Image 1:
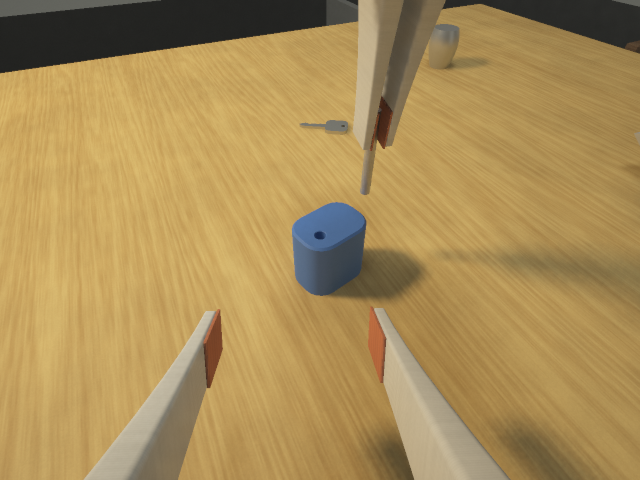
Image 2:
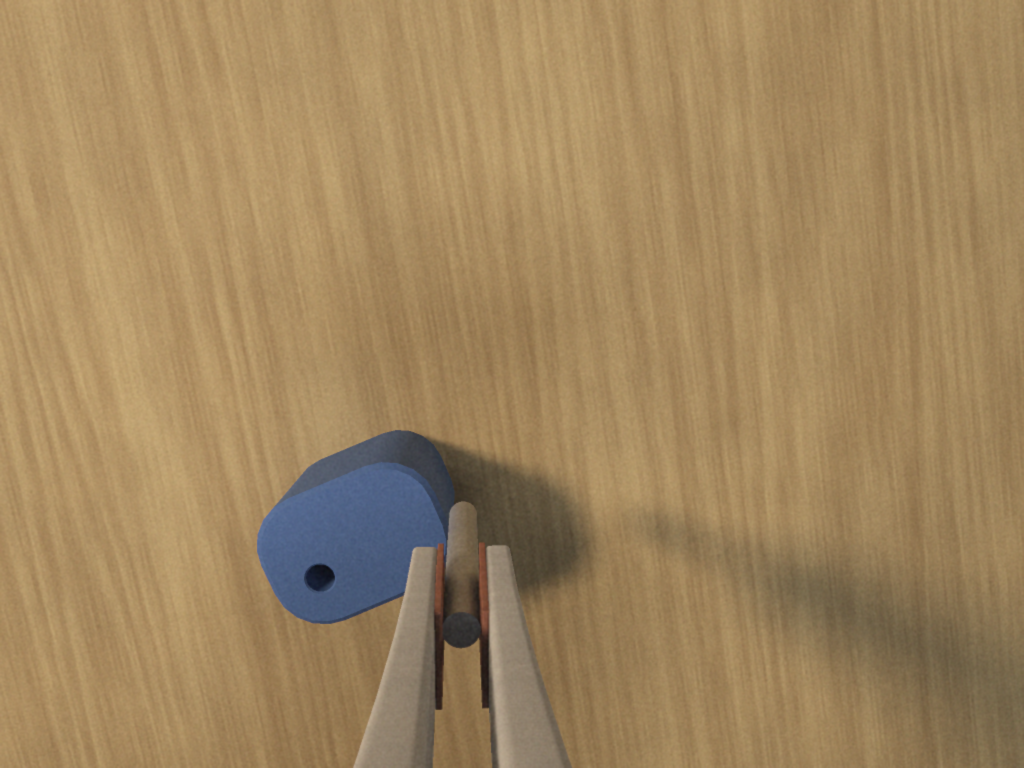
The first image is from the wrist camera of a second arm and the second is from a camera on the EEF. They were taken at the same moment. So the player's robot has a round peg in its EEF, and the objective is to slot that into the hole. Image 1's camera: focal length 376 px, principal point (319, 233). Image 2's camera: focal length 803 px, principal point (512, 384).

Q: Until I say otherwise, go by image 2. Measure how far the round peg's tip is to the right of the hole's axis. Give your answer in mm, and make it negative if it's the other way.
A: +24.7

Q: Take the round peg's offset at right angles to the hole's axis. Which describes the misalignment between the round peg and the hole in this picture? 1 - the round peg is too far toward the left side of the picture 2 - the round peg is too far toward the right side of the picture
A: 2

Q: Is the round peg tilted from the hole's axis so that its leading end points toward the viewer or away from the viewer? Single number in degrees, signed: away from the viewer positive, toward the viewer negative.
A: -2.5

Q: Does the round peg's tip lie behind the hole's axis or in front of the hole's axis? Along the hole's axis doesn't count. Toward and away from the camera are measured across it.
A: In front

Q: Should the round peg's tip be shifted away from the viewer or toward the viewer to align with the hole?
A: Away

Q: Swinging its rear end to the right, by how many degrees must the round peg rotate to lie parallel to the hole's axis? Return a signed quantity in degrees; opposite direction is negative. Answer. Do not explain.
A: -0.7
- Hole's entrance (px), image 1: (320, 235)
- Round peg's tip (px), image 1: (364, 191)
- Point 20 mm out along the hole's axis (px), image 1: (320, 205)
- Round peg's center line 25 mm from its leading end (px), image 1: (369, 153)
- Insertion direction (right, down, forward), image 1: [0.00, 0.72, 0.69]
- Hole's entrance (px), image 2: (320, 578)
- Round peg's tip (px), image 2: (463, 514)
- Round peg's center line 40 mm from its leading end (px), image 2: (461, 601)
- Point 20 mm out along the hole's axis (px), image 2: (301, 617)
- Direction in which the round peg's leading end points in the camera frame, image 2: [-0.05, -0.17, 0.98]
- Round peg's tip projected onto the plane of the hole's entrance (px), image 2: (463, 501)
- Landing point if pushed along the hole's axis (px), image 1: (363, 205)
